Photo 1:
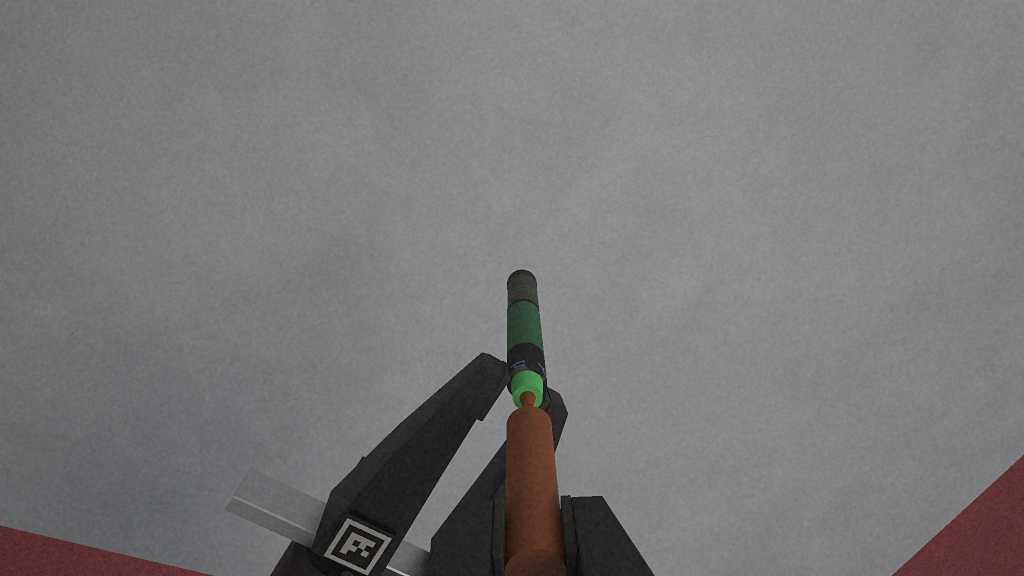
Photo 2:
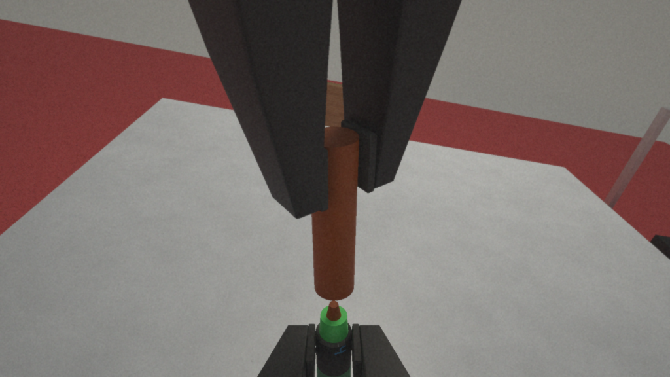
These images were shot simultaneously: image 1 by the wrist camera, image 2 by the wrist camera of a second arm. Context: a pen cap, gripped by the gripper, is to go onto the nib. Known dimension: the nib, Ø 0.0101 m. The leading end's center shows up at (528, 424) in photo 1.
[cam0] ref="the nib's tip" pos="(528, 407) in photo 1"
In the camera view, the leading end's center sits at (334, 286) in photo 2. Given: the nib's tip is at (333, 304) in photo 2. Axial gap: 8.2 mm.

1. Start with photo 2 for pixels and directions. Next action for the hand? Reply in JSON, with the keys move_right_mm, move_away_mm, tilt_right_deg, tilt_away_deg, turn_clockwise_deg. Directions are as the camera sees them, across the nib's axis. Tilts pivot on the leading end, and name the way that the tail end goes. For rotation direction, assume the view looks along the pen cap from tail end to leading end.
{"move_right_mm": -0.1, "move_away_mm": 0.2, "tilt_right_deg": 0, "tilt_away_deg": 0, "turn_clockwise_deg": 0}
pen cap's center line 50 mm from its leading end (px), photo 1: (535, 565)
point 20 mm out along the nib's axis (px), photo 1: (530, 449)
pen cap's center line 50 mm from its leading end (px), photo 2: (333, 142)
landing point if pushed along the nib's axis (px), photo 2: (334, 304)
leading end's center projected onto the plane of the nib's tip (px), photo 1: (528, 408)
